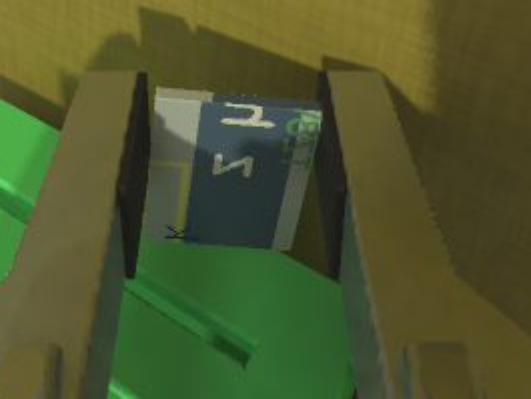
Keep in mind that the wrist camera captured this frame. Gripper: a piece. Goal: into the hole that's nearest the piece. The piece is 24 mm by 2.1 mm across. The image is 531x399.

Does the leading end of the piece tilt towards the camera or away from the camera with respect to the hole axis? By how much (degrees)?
away, 4°

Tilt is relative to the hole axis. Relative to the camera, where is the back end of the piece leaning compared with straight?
Toward the camera

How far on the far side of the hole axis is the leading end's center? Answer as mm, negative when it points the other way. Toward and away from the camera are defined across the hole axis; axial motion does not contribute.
5

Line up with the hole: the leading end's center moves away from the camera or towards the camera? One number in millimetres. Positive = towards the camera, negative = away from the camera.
5

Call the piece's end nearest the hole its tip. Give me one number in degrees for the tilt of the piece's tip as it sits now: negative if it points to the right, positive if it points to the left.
+6°

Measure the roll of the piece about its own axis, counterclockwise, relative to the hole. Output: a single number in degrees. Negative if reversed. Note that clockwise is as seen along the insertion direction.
29

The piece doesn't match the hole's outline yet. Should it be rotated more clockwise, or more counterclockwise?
It should be rotated more clockwise.
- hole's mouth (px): x=181, y=308
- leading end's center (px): x=216, y=239
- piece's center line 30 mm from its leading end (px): x=238, y=109
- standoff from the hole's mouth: 8 mm
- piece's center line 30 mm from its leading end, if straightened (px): x=214, y=97
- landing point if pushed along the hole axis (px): x=217, y=270
